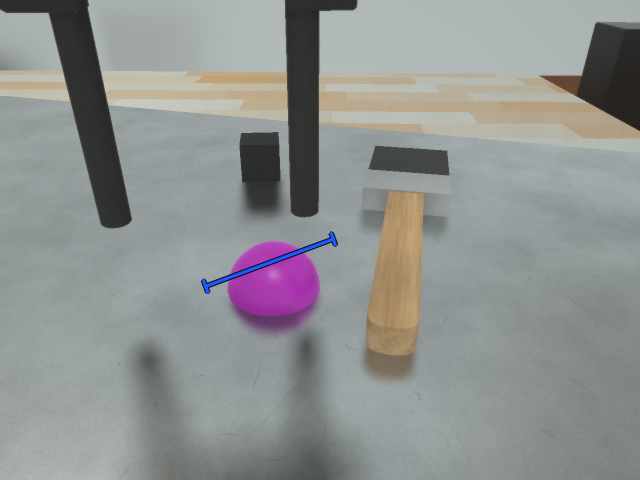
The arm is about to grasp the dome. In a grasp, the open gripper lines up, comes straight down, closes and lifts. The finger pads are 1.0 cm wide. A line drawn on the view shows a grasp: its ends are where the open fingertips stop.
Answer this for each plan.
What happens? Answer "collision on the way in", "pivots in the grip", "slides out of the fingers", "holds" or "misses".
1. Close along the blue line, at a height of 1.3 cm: slides out of the fingers
